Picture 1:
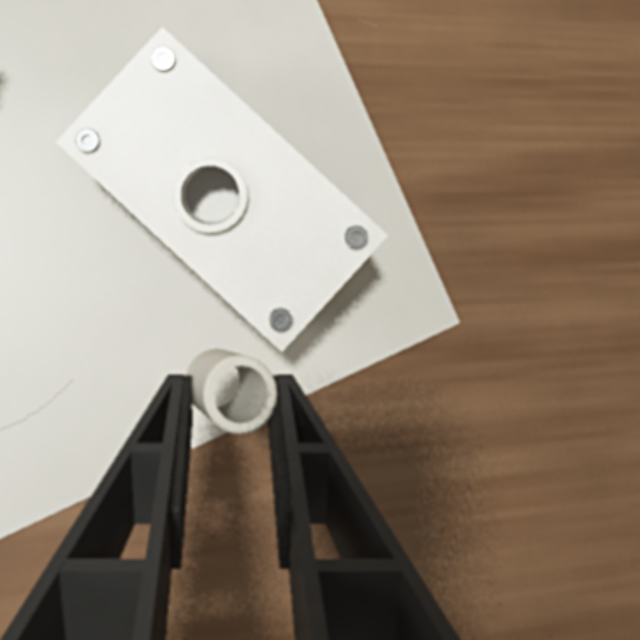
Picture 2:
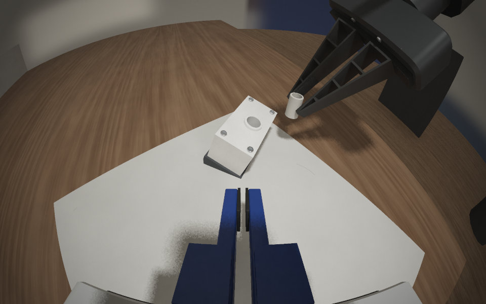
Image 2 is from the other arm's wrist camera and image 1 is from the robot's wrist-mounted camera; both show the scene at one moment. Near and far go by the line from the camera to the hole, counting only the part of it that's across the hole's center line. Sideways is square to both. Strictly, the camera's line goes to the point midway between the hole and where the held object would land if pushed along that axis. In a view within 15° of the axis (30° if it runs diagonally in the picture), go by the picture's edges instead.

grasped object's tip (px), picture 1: (216, 381)
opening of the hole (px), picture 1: (210, 194)
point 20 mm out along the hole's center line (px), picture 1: (207, 195)
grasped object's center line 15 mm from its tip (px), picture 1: (231, 389)
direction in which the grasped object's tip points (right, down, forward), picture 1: [-0.22, 0.19, 0.96]
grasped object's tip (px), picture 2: (291, 115)
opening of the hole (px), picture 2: (253, 121)
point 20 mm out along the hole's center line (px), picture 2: (262, 106)
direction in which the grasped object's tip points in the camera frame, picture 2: [-0.11, 0.71, 0.70]
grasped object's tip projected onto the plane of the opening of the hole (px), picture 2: (286, 121)
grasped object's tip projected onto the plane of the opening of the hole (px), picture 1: (217, 368)

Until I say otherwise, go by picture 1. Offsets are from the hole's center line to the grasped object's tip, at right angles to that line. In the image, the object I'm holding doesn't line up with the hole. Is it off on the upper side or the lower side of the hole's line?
lower

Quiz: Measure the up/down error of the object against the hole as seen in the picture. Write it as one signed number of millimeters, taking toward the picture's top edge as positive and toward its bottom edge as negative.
-40.5 mm

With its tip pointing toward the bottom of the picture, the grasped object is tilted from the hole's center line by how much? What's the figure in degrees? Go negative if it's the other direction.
10

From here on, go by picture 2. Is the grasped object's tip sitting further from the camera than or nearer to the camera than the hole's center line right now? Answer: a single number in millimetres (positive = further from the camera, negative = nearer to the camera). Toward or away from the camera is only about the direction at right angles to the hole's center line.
30.0

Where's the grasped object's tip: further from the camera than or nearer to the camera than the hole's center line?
further
